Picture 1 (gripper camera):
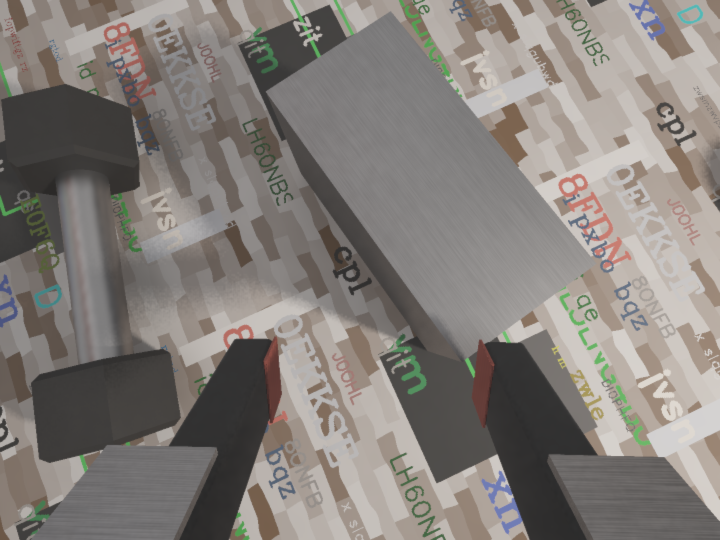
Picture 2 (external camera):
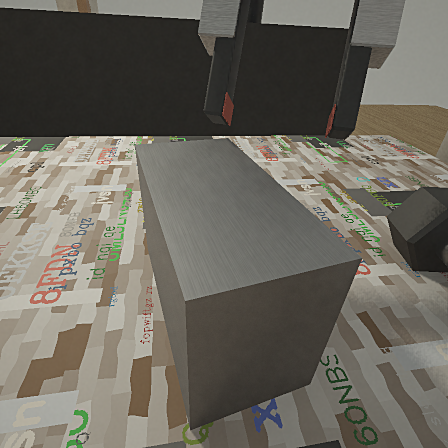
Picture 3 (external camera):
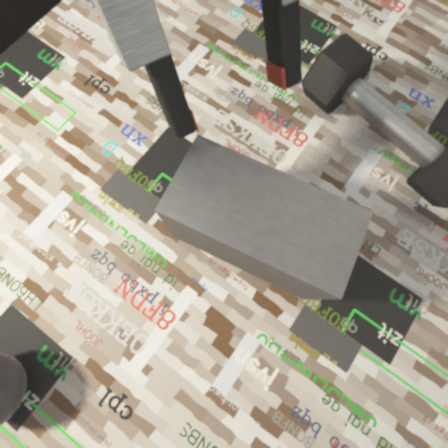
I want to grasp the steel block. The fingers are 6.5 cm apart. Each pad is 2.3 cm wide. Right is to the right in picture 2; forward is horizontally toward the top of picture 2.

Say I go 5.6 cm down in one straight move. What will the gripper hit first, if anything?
The steel block
